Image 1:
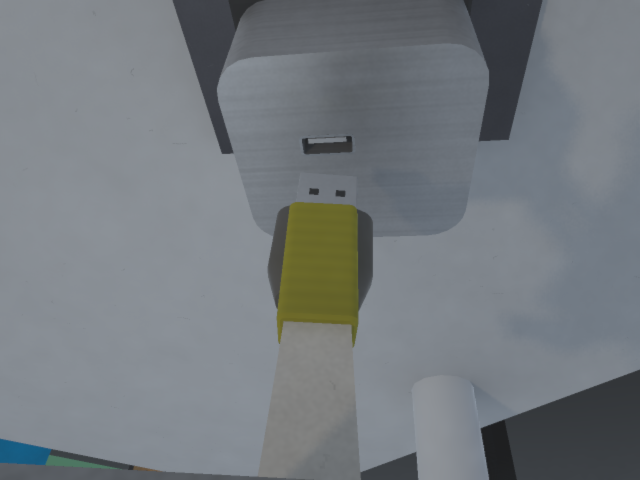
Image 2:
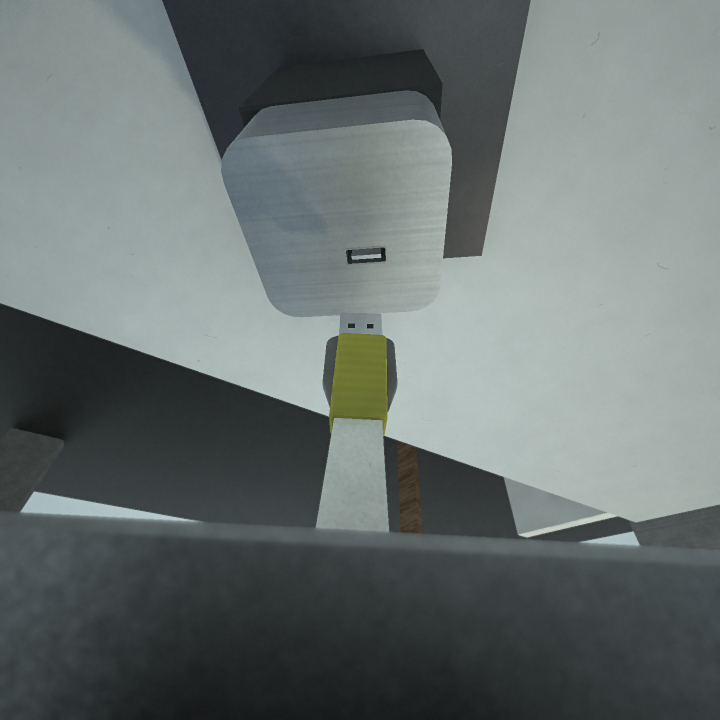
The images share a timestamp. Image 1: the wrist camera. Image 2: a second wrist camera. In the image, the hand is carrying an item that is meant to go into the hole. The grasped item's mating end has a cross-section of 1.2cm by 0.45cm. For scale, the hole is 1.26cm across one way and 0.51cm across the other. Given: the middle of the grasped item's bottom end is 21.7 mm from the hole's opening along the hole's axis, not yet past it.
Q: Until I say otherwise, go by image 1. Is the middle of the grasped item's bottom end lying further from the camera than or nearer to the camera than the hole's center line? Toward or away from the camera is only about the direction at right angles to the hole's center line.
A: Nearer
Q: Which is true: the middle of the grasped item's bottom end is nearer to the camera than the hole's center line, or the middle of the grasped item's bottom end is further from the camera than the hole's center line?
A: Nearer
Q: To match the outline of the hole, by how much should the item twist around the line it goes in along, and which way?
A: Anticlockwise, 7.5°.
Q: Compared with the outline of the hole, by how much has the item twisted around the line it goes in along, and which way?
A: Clockwise, 7.5°.
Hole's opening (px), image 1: (327, 145)
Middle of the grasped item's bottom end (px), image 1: (328, 181)
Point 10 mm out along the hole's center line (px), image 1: (325, 171)
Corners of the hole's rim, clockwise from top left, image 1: (301, 138), (351, 135), (352, 152), (304, 154)
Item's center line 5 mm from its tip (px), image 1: (327, 198)
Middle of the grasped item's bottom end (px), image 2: (360, 318)
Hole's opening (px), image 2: (366, 255)
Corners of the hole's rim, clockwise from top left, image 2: (345, 250), (385, 247), (386, 261), (347, 263)
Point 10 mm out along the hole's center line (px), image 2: (365, 274)
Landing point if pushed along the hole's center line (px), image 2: (362, 274)
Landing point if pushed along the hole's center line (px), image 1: (331, 120)
